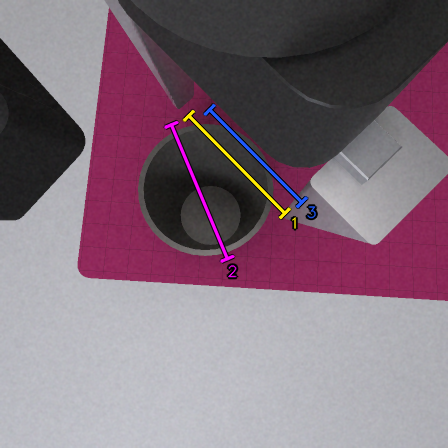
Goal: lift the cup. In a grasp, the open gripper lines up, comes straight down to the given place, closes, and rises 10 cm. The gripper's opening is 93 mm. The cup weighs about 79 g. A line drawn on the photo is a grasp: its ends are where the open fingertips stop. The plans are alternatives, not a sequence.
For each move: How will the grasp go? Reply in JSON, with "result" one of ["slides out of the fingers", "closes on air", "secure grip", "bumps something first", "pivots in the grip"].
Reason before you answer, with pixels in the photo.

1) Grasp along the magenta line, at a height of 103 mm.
Open fingertips: [171, 124] and [227, 258]
Way in: clear.
Between the pads: nothing. They close 3 mm short of it.
Answer: {"result": "closes on air"}

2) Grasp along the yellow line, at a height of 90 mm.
Open fingertips: [188, 115] and [284, 213]
Way in: clear.
The fingers overlap it by 10 mm from their tips.
They meet a corner or a slope.
That's too steep for friction to hold.
Answer: {"result": "slides out of the fingers"}
